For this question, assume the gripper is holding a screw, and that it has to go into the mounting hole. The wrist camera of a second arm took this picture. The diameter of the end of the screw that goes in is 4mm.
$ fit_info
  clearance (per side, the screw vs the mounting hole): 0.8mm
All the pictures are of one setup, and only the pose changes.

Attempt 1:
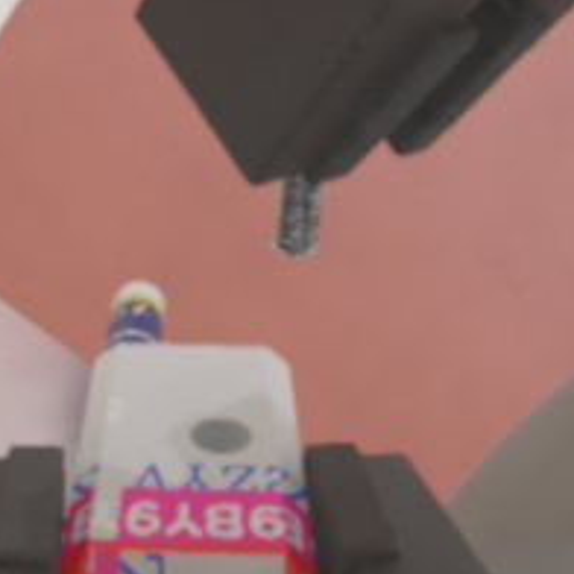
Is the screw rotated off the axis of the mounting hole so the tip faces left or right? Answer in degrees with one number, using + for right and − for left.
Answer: -2.8
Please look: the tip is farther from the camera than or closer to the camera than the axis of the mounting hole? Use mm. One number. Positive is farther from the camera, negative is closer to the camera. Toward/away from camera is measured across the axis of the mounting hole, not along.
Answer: 6
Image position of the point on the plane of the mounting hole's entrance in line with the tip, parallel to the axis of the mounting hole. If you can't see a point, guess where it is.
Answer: [281, 403]
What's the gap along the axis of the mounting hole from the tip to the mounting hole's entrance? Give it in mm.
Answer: 16 mm

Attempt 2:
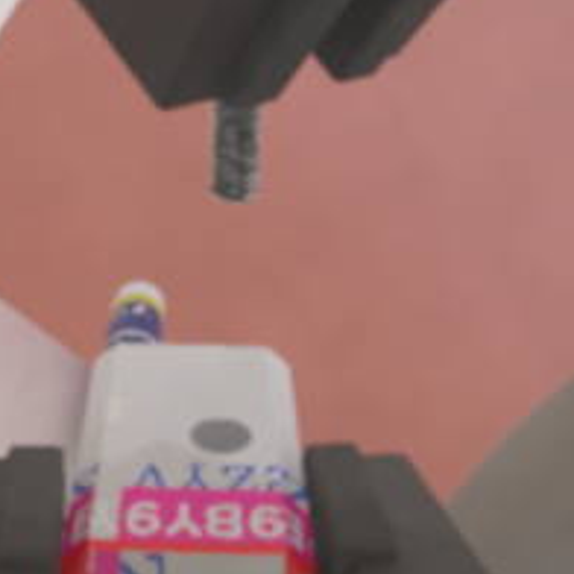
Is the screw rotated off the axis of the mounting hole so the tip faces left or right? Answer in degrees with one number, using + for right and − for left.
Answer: 0.0
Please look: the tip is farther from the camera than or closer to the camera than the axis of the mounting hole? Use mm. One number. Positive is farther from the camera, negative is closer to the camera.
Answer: 0
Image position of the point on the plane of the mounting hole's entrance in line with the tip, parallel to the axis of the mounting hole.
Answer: [221, 435]
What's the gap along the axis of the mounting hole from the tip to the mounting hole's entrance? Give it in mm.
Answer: 23 mm

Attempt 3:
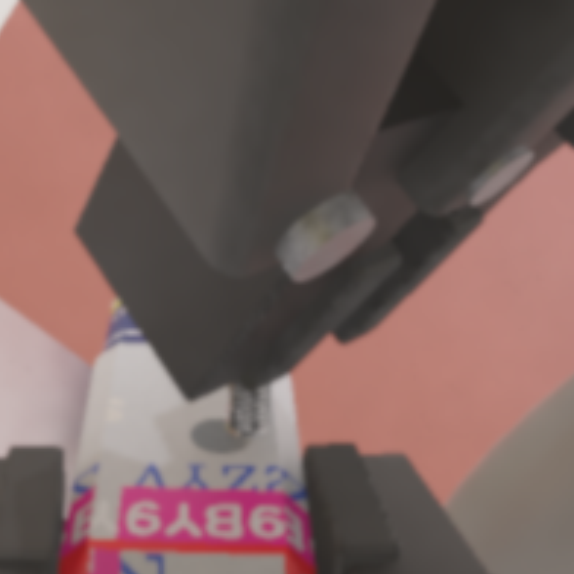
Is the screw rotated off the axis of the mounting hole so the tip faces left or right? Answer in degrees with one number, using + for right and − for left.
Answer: 0.2
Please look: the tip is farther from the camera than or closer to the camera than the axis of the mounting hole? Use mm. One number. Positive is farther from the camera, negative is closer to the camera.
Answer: 1
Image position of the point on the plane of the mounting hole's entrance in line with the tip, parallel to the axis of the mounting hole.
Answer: [246, 428]
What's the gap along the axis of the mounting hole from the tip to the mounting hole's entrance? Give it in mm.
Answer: 0 mm

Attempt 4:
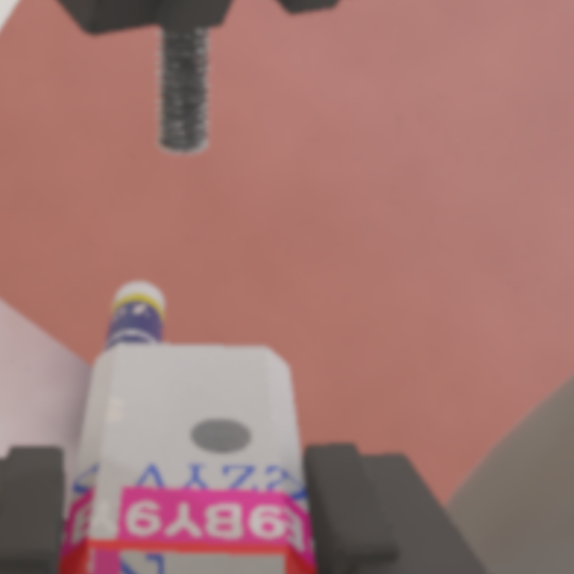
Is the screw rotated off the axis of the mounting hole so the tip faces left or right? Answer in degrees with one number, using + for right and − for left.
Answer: 0.0
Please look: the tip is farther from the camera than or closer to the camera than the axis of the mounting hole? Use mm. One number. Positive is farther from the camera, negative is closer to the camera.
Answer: -1
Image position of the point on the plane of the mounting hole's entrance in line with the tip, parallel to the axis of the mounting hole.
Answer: [174, 443]
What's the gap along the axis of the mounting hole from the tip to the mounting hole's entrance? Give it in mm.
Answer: 27 mm

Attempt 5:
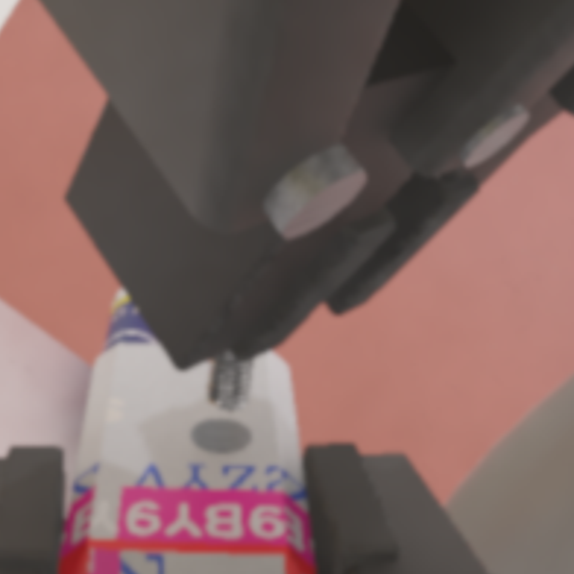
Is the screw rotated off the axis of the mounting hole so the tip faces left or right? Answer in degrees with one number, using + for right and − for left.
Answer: -3.5
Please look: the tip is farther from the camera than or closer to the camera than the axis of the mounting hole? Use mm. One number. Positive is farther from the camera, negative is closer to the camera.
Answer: 2
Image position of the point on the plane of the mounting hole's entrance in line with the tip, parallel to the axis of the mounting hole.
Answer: [225, 425]
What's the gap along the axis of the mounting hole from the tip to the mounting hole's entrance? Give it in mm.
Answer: 3 mm

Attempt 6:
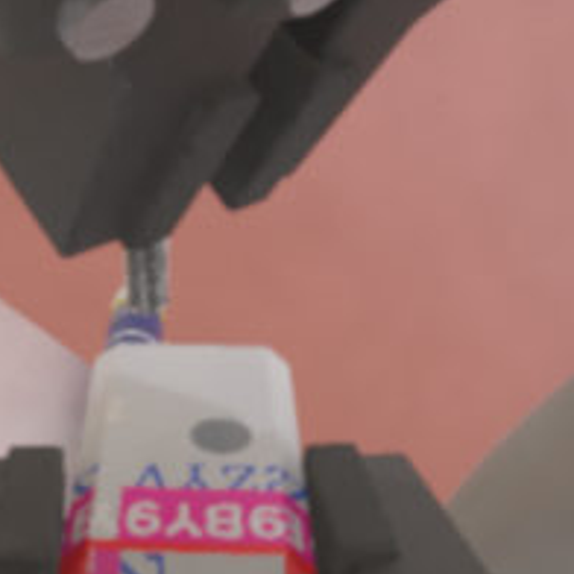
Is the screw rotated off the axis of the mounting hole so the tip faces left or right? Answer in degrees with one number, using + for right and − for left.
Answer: 1.7
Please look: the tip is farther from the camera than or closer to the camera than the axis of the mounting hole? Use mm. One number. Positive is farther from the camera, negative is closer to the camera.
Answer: 6
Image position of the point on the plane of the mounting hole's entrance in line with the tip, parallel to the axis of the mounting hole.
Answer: [146, 395]
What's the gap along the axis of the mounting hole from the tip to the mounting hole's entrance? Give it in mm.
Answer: 10 mm

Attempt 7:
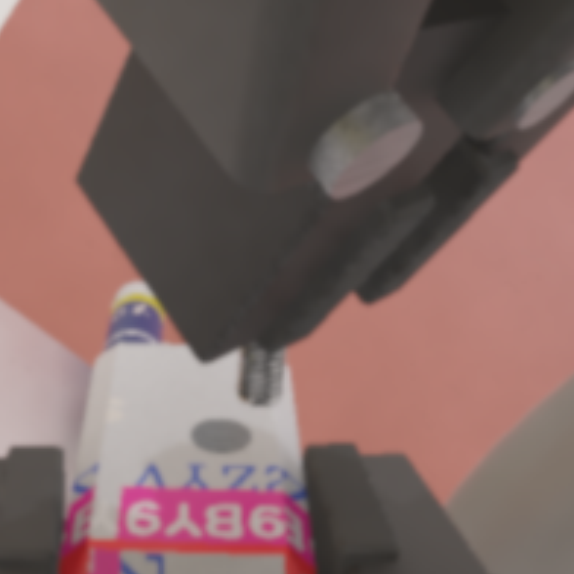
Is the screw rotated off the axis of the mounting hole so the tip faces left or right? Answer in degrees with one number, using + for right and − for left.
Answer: -0.7
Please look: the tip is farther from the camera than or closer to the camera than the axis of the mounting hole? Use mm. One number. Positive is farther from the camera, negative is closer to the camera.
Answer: -3
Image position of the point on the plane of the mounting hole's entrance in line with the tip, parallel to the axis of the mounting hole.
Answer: [253, 454]
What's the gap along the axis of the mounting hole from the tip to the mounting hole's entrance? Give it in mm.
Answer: 6 mm

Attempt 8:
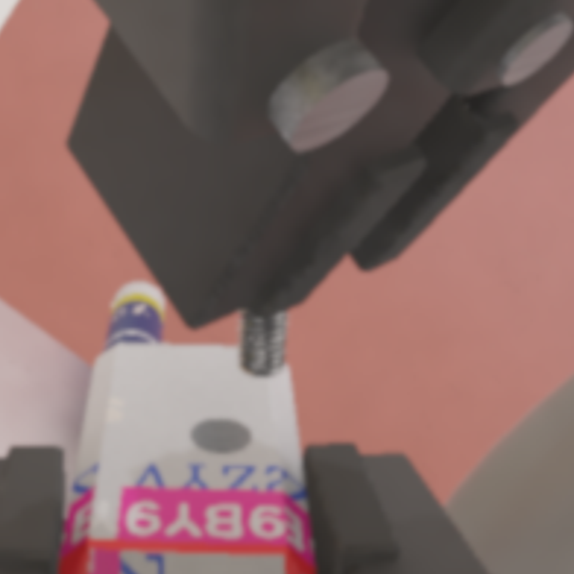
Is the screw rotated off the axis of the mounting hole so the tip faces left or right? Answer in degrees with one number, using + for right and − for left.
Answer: 1.1
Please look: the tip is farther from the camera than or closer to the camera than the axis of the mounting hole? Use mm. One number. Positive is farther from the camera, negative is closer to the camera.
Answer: -3
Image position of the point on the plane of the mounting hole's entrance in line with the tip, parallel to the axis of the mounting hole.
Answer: [254, 456]
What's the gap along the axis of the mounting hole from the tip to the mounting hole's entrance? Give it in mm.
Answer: 9 mm
